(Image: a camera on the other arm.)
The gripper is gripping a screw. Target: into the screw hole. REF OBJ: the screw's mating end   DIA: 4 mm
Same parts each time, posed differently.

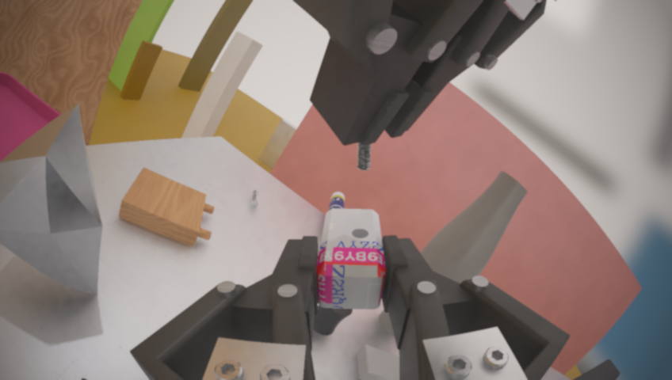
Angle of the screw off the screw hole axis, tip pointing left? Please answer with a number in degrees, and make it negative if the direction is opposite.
0

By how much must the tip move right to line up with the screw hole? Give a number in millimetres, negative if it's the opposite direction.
0.0

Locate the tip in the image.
[363, 168]

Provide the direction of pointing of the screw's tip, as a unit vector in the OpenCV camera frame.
[0.01, 0.91, 0.42]

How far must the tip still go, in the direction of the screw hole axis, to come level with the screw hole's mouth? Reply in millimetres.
22.9 mm

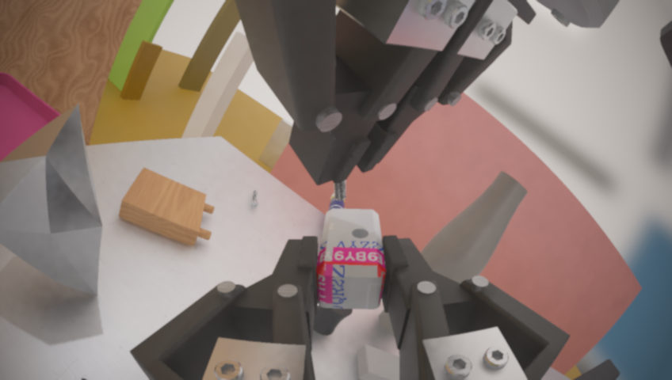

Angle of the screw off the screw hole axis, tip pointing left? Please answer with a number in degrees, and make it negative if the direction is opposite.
-2

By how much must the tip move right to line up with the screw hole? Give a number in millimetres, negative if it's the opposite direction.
7.0

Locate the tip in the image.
[340, 197]

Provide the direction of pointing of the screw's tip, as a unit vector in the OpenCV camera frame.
[0.04, 0.91, 0.42]

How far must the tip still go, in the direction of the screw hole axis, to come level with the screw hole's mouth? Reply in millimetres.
9.7 mm

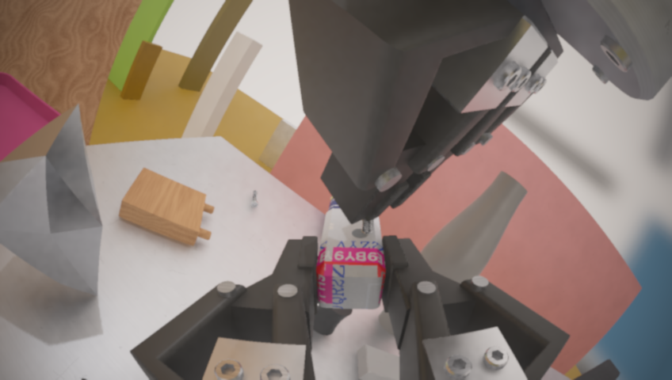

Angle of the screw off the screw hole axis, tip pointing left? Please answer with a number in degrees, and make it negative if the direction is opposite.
0

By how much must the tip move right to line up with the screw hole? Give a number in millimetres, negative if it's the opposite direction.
-2.2

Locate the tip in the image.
[367, 231]

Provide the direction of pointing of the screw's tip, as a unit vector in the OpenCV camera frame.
[0.01, 0.91, 0.41]

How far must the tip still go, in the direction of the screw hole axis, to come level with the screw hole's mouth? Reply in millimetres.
0.2 mm

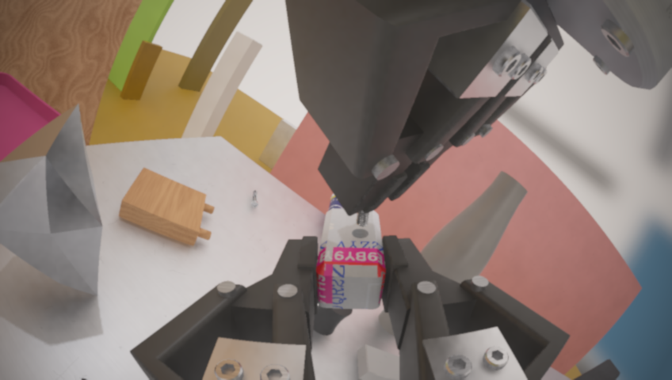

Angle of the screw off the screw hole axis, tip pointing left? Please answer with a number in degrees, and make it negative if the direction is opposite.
4

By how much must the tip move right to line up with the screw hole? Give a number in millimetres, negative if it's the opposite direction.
-0.3

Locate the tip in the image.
[361, 223]

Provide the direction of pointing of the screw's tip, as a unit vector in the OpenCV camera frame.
[-0.05, 0.90, 0.44]

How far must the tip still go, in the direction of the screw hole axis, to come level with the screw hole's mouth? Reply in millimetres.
2.9 mm

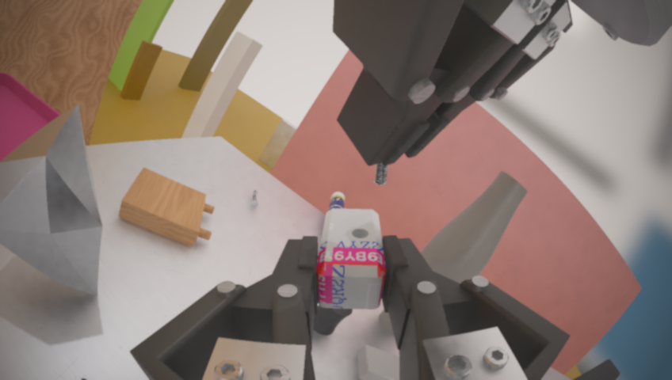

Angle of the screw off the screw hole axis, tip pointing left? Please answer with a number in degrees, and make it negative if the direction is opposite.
3

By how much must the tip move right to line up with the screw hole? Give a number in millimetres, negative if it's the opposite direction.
-5.3

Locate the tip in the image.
[380, 182]

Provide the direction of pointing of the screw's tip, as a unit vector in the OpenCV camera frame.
[-0.04, 0.90, 0.44]

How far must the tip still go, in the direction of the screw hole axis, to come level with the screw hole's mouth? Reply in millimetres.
15.9 mm
